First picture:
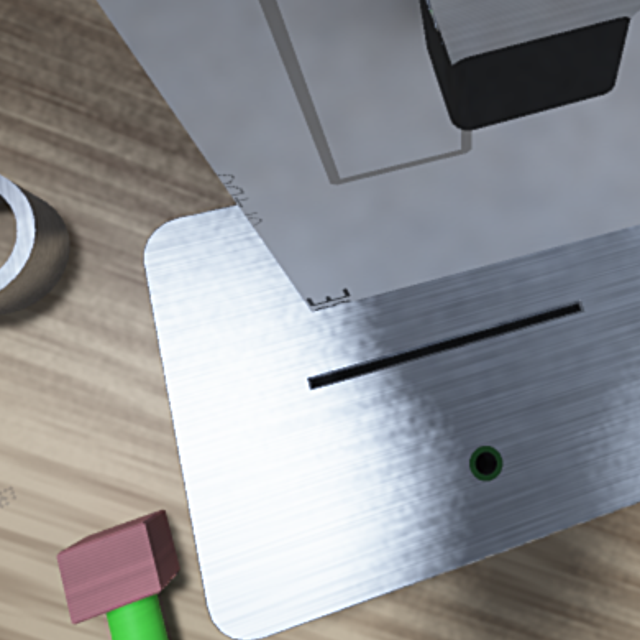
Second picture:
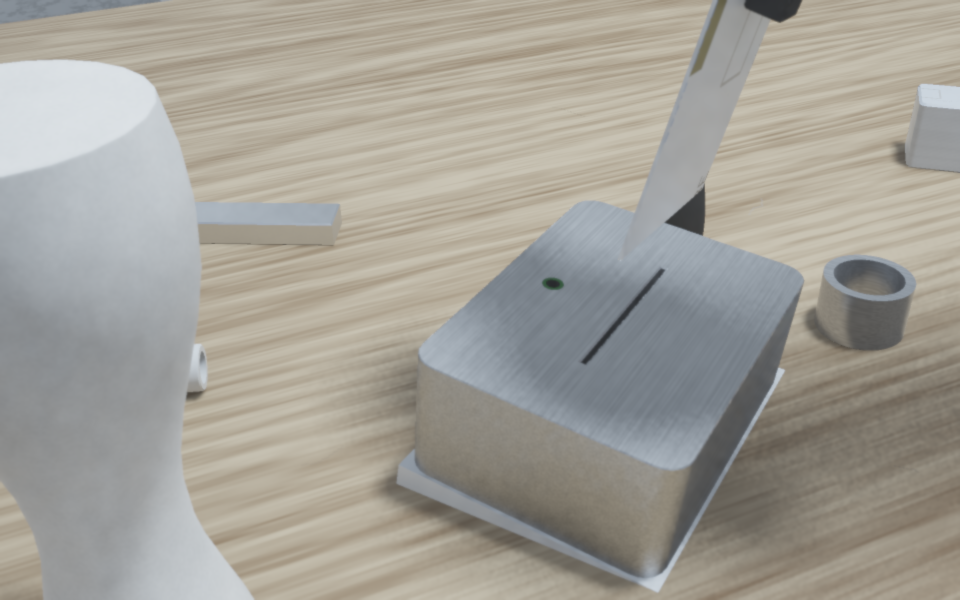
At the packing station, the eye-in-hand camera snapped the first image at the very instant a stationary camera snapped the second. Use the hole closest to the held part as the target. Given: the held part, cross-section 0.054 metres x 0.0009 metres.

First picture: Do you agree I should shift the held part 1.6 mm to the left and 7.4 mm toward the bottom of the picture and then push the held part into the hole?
No. Tilt the held part's rear end 7.2 deg to the right and 5.9 deg toward the bottom of the picture, pivoting on its tip. Then make that move, and guide it straight in.
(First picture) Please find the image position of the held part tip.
(485, 263)
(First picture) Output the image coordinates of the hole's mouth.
(451, 343)
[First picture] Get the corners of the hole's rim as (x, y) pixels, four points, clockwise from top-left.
(313, 378), (576, 303), (578, 311), (315, 386)
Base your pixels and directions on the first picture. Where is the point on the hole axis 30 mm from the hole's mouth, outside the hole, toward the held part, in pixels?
(471, 315)
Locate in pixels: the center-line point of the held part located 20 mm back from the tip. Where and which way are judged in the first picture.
(488, 209)
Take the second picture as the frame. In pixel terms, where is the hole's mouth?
(626, 311)
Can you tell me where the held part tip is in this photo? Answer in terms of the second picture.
(663, 221)
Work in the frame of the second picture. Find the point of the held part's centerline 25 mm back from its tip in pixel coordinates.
(696, 135)
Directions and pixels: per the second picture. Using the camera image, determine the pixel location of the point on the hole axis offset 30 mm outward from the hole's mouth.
(642, 220)
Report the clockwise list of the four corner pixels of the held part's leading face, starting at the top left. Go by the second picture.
(620, 257), (697, 189), (700, 191), (623, 258)
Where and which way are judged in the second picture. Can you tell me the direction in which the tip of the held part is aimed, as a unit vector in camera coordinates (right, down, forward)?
[-0.22, 0.80, 0.56]
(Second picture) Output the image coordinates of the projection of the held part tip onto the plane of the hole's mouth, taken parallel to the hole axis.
(642, 326)
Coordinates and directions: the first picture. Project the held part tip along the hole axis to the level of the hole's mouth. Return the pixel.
(460, 305)
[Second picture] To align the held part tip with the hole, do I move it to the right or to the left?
left
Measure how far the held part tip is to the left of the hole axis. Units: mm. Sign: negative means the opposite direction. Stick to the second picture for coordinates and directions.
-5.1
